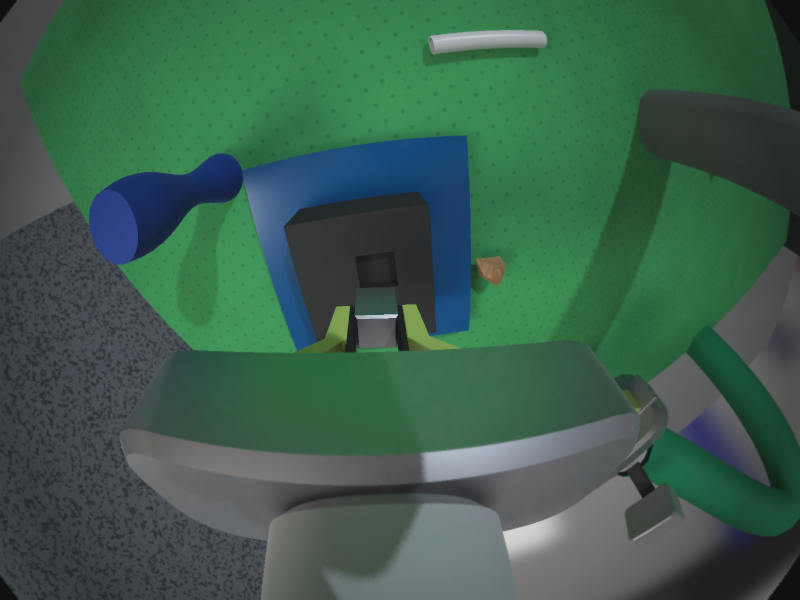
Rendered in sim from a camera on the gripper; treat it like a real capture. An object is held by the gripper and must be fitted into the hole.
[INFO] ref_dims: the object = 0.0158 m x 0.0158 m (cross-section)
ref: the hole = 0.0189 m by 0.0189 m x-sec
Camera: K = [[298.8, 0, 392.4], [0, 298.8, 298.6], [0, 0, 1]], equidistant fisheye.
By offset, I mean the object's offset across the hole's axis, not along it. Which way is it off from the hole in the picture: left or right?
Left
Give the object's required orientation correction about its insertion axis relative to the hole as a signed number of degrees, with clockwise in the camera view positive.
-7°
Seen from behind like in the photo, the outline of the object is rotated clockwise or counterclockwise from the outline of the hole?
clockwise
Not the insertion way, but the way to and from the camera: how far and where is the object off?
4.5 mm too far from the camera
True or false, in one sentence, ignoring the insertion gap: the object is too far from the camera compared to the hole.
True, it is too far from the camera.
